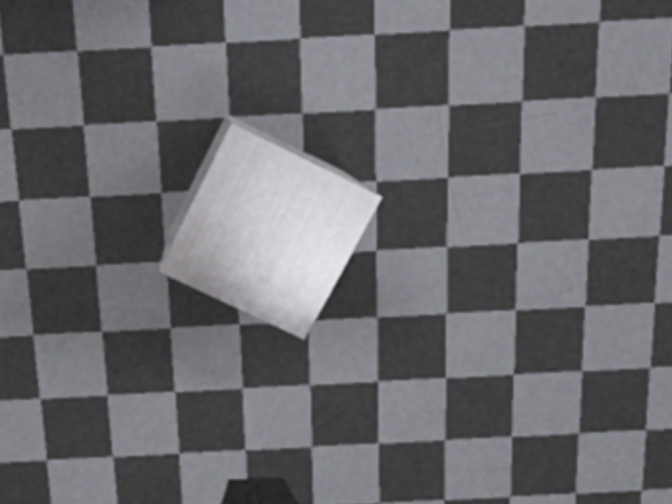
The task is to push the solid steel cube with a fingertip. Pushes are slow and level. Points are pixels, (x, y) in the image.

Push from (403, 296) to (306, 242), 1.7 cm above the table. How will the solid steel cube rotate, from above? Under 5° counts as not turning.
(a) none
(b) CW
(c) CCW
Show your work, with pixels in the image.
In the image, it goes mostly left.
The center of mass is at (261, 216).
The push's line passes through the center of mass.
Pushing left, through the center of mass, slides it with almost no turn.
Answer: a
